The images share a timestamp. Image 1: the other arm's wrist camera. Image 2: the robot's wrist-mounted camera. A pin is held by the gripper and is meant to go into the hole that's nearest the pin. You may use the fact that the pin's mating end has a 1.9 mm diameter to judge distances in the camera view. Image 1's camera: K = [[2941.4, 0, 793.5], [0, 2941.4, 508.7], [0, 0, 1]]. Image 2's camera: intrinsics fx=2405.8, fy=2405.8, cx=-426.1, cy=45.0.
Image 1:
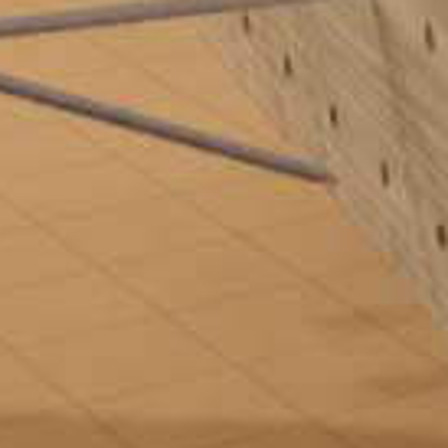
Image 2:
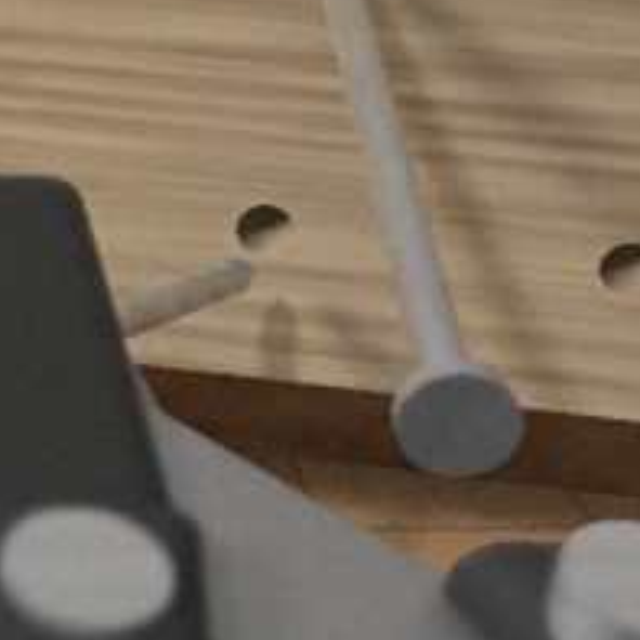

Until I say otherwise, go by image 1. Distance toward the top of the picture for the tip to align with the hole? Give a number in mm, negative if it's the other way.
-0.1
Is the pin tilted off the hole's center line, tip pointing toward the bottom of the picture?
Yes
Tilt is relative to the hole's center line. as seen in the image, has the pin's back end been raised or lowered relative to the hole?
it's been raised.
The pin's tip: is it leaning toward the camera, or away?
toward
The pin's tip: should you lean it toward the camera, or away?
away
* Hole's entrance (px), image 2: [264, 229]
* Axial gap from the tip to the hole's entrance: 4.3 mm
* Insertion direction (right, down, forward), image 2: [0.18, -0.41, 0.89]
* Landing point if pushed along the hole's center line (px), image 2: [248, 231]
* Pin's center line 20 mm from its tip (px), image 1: [146, 124]
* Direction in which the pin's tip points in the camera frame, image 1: [0.96, 0.27, 0.06]
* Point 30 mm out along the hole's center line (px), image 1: [83, 218]
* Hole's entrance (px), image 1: [384, 176]
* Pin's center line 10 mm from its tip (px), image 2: [186, 294]
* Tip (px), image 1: [340, 181]
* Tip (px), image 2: [253, 268]
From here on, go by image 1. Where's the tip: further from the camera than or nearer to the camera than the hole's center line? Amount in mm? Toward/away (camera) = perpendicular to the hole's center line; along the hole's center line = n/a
0.9 mm further
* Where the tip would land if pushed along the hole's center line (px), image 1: [382, 175]
